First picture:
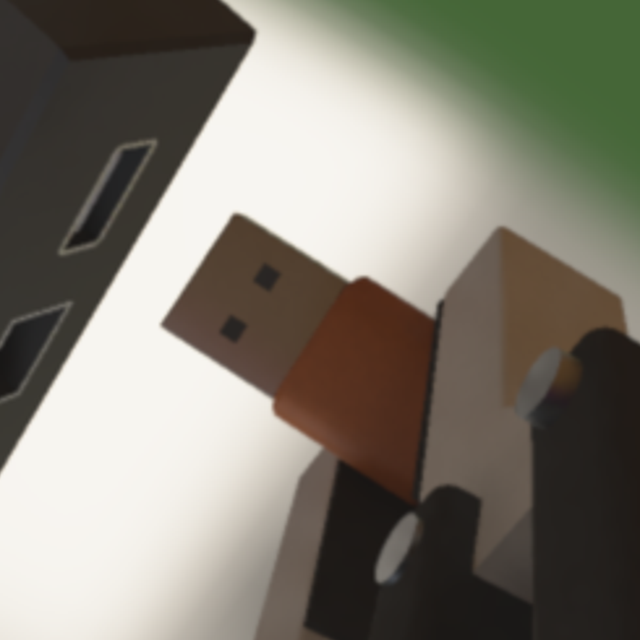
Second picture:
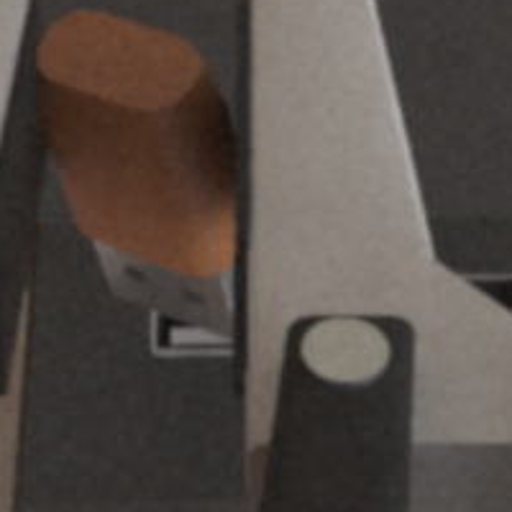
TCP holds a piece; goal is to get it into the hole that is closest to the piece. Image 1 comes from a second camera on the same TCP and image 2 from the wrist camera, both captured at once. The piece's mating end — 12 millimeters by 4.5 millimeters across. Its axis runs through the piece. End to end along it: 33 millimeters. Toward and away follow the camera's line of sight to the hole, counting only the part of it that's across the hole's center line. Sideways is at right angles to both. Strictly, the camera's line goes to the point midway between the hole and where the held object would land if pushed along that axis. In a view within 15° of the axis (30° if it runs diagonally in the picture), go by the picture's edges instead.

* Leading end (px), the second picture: (187, 296)
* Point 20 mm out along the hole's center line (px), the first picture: (260, 339)
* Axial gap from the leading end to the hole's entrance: 12 mm

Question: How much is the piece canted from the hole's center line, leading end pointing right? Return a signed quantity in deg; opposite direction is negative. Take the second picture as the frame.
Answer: 2.2

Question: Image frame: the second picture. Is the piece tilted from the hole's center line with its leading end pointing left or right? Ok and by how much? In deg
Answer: Right, 2.2°
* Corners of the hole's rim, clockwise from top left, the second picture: (157, 297), (293, 295), (294, 348), (155, 350)

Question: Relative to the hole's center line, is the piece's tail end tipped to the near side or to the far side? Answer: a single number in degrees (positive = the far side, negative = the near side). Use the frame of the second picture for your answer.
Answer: 11.7

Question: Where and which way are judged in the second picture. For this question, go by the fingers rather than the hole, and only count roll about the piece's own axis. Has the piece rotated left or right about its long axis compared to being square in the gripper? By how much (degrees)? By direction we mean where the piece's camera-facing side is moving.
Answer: Left, 25.5°

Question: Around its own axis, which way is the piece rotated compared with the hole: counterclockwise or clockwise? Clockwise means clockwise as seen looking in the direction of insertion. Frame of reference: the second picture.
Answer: Clockwise

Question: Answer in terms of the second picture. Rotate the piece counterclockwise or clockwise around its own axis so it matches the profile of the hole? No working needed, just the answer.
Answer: Counterclockwise
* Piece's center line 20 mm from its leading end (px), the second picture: (147, 162)
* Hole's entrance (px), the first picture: (107, 197)
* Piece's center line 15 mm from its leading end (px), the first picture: (344, 360)
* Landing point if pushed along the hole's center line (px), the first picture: (106, 179)
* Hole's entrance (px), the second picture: (225, 322)
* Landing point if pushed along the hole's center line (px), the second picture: (197, 341)
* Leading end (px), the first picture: (202, 268)
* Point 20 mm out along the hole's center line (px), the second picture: (211, 245)

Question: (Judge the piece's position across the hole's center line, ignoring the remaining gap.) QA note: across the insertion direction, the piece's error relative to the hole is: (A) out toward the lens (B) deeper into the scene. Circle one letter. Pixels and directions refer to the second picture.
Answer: A
